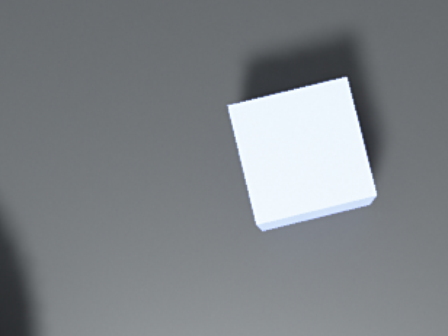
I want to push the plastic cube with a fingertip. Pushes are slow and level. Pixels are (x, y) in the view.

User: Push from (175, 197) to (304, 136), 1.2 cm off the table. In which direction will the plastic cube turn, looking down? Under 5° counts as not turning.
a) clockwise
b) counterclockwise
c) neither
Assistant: a
